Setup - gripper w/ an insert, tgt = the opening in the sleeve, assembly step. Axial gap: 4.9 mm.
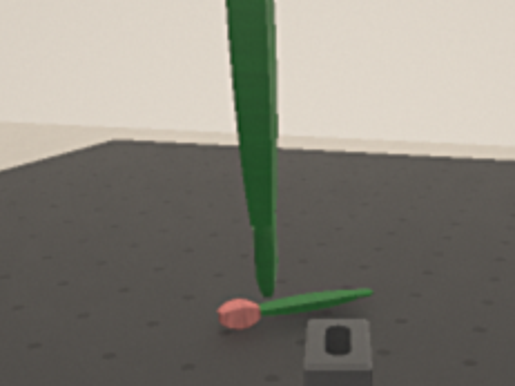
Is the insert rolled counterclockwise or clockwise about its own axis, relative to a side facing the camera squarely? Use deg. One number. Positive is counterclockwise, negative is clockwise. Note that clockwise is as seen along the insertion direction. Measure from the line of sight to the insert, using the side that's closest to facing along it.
-6
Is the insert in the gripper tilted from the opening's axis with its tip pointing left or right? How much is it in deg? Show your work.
Tip at [268, 291]
20 mm back along its center line: [255, 71]
If it were straight, that would be at [260, 71]
The difference has a component of 5.1 px left
At about 12.17 px/mm, that's 5.1 / 12.17 = 0.4 mm
Its tail end leans asin(0.4 / 20) = 1° that way, so its tip points right
Answer: right, 1°
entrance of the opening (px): [338, 340]
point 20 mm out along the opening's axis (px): [338, 130]
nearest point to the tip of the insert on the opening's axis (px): [338, 292]
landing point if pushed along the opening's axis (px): [270, 338]
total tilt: 1°
